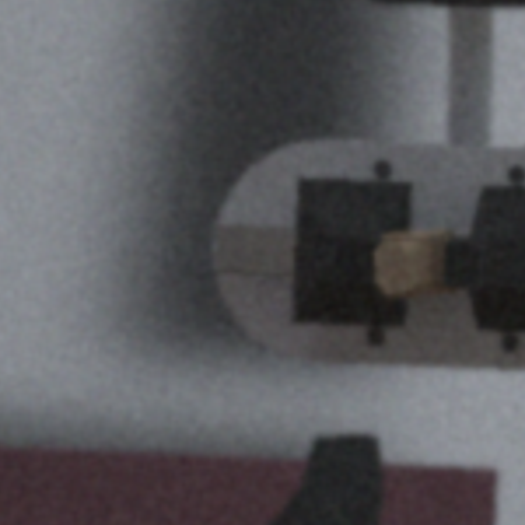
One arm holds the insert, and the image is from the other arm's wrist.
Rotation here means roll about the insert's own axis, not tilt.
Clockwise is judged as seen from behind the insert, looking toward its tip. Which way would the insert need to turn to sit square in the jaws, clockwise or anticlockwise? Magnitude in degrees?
anticlockwise, 7°
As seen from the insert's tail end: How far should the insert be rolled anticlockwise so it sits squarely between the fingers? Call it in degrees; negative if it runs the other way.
7
